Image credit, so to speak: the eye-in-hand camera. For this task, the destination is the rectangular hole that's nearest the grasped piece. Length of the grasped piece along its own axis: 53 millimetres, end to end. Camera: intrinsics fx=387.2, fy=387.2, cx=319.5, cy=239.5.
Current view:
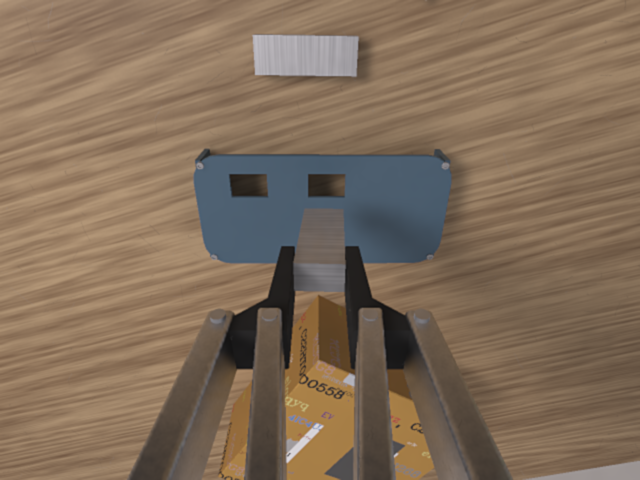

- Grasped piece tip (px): [323, 219]
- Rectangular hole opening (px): [326, 185]
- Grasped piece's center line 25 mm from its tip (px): [322, 243]
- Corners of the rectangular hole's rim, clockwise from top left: [307, 173], [345, 173], [344, 197], [308, 197]
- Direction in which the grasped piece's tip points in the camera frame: [0.04, -0.44, 0.90]
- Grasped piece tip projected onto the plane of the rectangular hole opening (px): [322, 189]
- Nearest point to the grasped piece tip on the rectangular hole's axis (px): [328, 215]
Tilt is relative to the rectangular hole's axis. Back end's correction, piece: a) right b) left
a
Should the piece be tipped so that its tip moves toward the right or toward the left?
Its tip should move toward the left.
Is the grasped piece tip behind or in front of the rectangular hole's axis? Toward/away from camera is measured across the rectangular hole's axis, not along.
Behind
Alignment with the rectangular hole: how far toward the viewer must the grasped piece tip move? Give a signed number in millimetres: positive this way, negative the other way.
2.1
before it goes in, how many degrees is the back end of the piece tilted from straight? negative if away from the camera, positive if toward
+4°
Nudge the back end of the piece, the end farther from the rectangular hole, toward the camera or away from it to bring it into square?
Away from it
